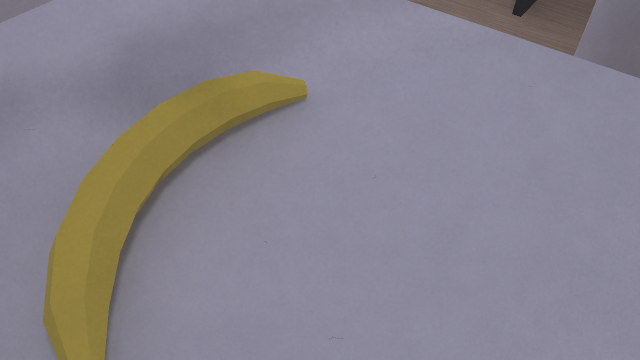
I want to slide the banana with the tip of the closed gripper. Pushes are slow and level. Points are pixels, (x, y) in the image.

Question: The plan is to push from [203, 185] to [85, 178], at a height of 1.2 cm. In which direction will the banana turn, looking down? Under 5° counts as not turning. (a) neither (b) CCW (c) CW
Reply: c

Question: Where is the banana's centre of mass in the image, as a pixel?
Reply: [157, 169]
